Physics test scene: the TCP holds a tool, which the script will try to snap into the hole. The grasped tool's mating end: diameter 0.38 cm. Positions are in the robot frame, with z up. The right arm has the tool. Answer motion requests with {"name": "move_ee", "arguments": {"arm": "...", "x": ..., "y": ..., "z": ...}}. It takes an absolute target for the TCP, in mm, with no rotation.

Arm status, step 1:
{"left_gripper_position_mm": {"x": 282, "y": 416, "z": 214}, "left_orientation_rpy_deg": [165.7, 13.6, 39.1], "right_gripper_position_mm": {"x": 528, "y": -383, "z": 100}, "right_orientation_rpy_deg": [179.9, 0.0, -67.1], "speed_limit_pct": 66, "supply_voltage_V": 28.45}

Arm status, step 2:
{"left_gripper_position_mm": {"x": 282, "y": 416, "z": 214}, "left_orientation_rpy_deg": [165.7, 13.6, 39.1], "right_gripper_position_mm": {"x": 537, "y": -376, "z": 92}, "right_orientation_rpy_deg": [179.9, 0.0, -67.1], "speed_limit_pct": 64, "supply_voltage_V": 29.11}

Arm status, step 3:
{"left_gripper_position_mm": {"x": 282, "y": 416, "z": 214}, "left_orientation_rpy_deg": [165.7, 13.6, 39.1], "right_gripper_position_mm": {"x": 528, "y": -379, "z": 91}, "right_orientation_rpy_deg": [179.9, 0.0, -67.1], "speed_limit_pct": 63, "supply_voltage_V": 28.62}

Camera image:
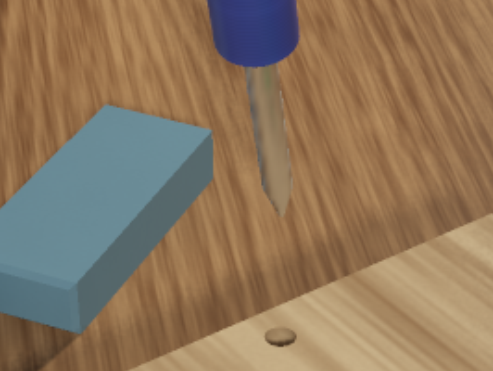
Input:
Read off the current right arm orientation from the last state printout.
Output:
[179.9, 0.0, -67.1]
